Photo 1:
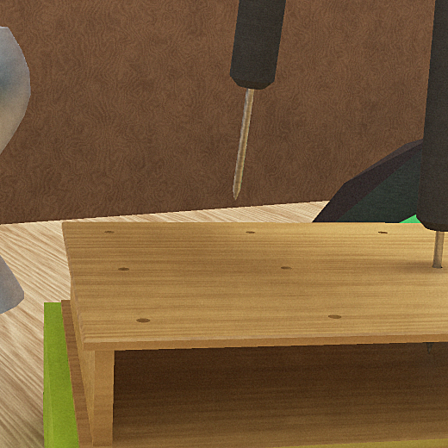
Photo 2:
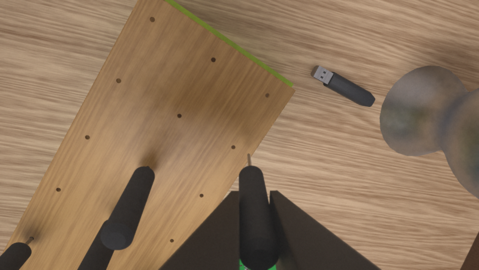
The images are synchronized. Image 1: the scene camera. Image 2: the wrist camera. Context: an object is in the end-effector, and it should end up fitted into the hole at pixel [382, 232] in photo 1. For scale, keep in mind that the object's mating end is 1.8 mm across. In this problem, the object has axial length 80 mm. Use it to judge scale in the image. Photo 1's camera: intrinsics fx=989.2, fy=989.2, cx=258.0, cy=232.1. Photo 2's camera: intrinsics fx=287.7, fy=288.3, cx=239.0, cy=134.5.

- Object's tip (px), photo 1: (235,200)
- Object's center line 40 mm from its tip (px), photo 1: (258,30)
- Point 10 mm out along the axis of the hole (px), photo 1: (386,191)
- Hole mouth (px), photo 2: (201,195)
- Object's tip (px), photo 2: (248,153)
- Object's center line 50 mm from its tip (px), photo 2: (253,201)
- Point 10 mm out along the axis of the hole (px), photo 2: (201,204)
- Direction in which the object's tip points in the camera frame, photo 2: [-0.01, -0.27, 0.96]
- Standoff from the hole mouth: 6.3 mm
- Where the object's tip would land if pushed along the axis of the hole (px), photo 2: (246,149)
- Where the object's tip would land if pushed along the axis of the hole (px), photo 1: (233,225)
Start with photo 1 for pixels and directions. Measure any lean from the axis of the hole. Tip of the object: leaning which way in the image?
Left
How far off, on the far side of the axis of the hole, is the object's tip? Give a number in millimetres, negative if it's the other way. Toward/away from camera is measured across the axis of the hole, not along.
-3.5
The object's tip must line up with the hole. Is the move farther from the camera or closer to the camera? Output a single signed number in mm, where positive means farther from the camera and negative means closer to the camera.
3.5
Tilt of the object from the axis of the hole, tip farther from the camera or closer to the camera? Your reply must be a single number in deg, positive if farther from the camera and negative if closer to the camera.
5
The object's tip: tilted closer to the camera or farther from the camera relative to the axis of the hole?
Farther
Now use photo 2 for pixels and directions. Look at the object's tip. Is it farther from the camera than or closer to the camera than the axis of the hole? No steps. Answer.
Closer
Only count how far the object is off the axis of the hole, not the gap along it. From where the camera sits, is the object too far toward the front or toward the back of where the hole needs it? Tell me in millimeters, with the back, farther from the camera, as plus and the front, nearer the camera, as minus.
-21.3 mm
